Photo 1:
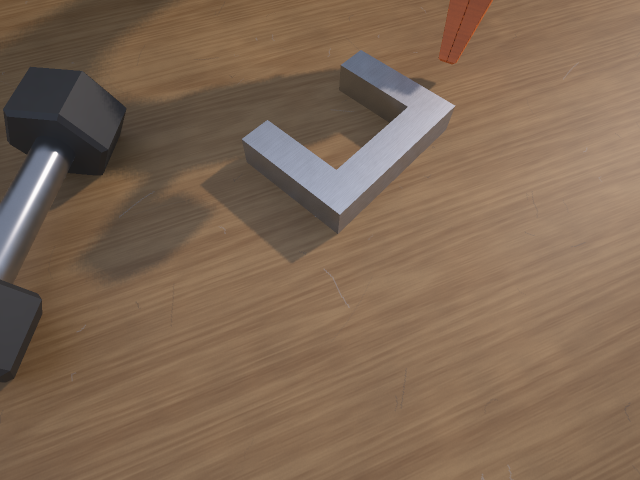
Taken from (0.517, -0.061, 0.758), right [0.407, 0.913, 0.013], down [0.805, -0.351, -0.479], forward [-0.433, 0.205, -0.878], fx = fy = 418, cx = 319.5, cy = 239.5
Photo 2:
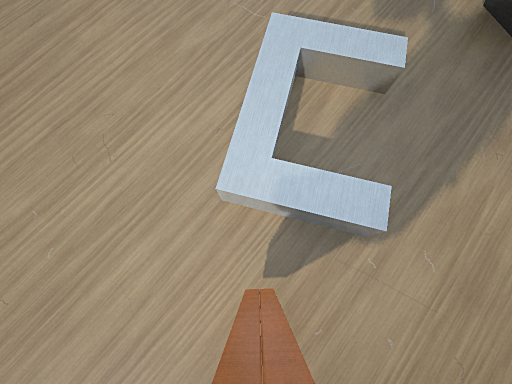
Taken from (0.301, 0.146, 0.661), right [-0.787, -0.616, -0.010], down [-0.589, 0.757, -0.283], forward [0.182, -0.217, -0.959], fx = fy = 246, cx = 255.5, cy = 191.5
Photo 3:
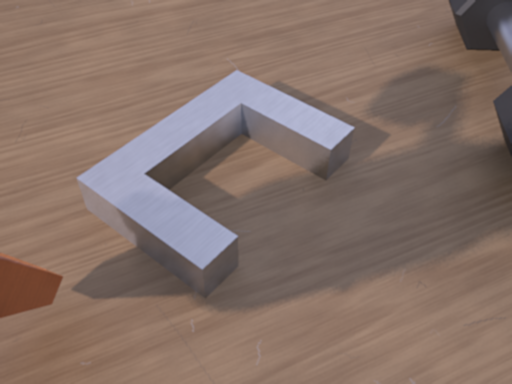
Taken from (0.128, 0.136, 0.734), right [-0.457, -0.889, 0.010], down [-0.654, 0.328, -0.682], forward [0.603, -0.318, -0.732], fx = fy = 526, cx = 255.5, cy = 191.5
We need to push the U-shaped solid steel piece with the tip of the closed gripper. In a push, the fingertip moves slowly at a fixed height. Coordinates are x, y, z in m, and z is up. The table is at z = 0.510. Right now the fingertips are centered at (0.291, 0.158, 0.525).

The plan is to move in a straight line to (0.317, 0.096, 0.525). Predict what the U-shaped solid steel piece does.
It slides along with almost no turn.
